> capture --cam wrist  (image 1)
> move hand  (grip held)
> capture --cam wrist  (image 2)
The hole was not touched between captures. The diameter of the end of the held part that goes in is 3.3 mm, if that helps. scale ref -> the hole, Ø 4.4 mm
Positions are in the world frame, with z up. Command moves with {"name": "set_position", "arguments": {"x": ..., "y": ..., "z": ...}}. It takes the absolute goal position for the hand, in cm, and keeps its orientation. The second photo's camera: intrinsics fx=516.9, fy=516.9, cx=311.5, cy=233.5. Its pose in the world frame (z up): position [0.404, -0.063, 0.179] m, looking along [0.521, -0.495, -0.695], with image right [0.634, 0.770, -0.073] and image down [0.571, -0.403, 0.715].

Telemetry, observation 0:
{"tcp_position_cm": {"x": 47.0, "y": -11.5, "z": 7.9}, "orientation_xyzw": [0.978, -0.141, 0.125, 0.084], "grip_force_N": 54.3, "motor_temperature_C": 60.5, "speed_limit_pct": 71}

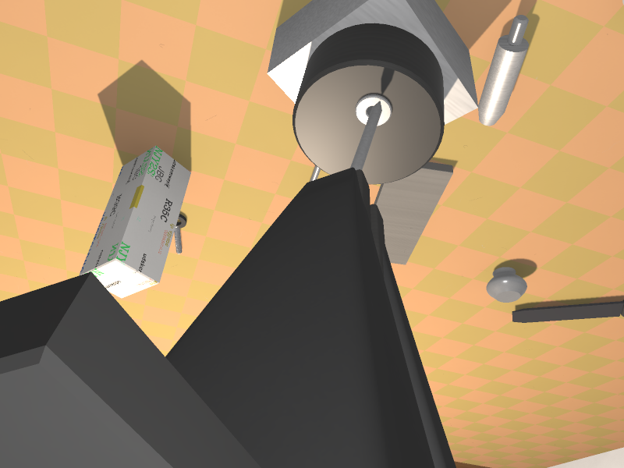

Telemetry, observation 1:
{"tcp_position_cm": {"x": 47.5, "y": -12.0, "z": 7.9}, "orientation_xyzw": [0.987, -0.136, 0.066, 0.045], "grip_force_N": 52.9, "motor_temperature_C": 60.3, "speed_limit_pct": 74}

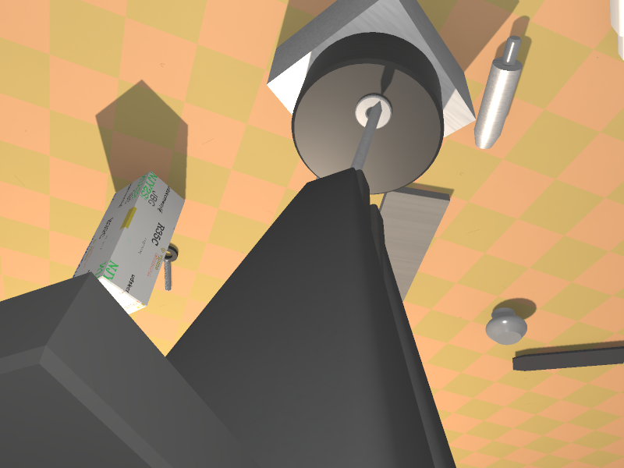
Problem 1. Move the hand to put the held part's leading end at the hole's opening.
{"name": "set_position", "arguments": {"x": 47.7, "y": -12.4, "z": 7.9}}
